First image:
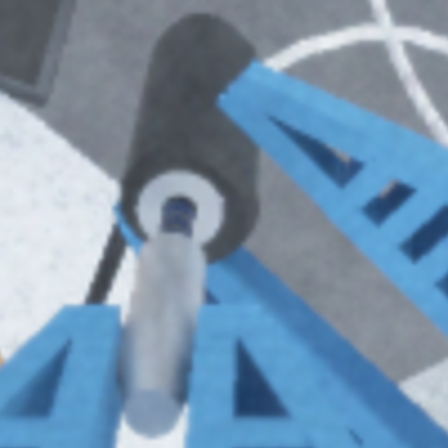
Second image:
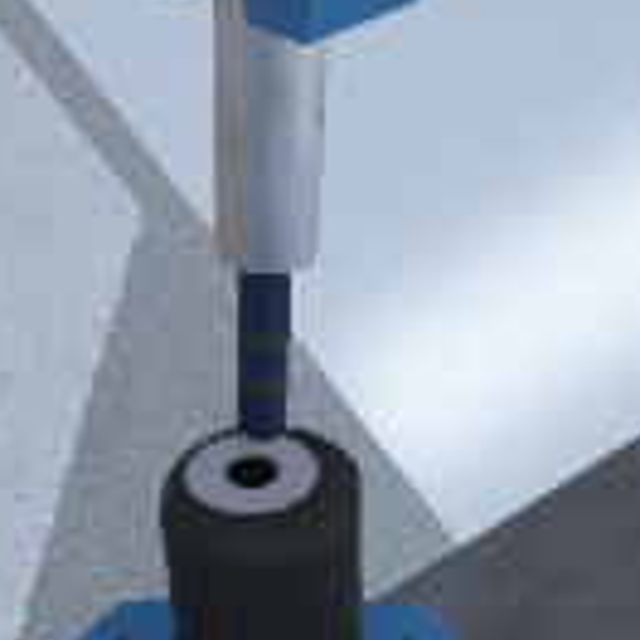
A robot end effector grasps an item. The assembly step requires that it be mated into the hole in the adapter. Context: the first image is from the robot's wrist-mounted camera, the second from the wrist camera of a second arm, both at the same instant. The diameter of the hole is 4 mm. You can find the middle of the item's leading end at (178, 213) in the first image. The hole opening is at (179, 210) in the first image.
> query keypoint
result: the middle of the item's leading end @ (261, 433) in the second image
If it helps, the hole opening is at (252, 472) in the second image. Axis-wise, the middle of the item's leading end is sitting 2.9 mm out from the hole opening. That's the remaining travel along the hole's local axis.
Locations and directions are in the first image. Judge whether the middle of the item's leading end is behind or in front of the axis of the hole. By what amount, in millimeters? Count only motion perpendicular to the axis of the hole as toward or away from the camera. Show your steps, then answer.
The first image: leading end at (178, 213), hole at (179, 210)
The second image: leading end at (261, 433), hole at (252, 472)
Let g be the gap along the axis, d the offset away from the first image's camera, and s the offset to the right in the first image
s ≈ -0.2 mm
In the first image it looks 0.3 mm out along the axis: 0.44 g + 0.9 d = 0.3
In the second image it looks 2.7 mm out along the axis: 0.8 g - 0.28 d - 0.53 s = 2.7
Solving: g = 2.9 mm, d = -1.1 mm
So: 1.1 mm in front
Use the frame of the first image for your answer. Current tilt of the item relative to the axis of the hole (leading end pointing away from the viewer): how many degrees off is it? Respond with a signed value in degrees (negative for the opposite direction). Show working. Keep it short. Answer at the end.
Leading end at (178, 213)
30 mm back along its center line: (161, 336)
If it were straight, that would be at (158, 361)
The difference has a component of 24.2 px toward the viewer
At about 9.75 px/mm, that's 24.2 / 9.75 = 2.5 mm
Its back end leans asin(2.5 / 30) = 5° that way, so its leading end points away from the viewer
So: 5
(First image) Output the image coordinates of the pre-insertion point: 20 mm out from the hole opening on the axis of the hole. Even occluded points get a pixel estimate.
(168, 299)
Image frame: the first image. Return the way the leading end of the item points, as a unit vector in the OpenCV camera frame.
[-0.02, -0.33, 0.94]
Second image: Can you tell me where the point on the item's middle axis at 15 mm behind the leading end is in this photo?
(265, 236)
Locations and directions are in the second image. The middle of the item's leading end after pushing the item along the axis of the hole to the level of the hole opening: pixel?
(263, 466)
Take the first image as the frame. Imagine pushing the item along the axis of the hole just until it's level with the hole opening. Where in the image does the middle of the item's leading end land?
(179, 202)
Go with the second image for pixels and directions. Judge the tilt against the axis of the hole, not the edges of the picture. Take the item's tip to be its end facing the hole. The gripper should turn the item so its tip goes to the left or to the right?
So the tip goes to the right.
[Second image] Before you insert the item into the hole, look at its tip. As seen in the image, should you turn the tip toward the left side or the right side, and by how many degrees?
The right side, 4 degrees
